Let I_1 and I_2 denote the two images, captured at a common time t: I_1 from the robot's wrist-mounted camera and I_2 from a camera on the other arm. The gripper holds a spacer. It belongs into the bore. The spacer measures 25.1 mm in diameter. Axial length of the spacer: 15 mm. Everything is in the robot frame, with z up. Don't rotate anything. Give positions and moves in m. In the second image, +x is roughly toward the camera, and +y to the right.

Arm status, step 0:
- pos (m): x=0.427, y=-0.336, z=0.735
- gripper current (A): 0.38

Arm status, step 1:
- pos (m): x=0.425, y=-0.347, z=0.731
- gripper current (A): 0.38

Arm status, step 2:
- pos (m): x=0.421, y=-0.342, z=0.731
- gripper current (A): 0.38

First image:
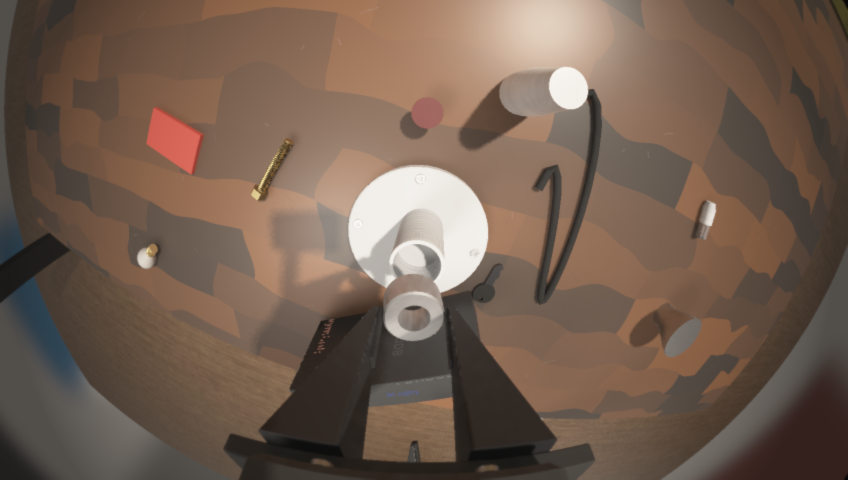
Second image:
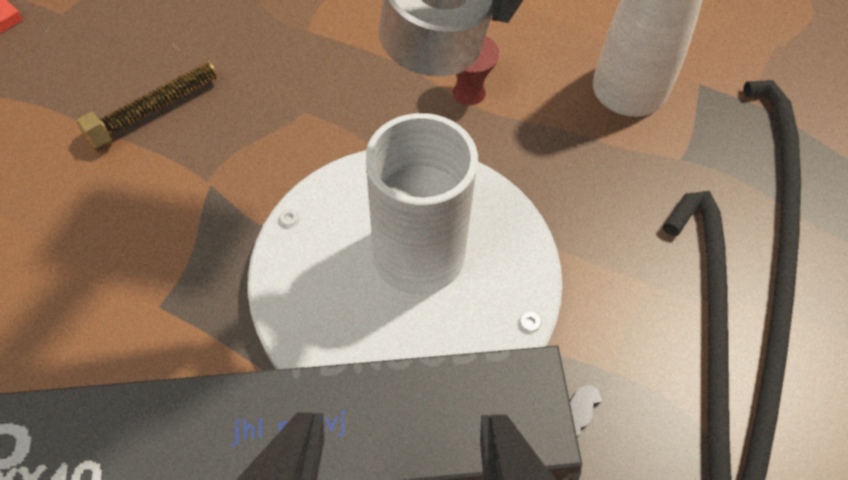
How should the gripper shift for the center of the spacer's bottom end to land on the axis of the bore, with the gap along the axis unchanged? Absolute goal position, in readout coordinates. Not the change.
x=0.427, y=-0.343, z=0.731
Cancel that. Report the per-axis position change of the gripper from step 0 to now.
x=-0.006, y=-0.006, z=-0.004
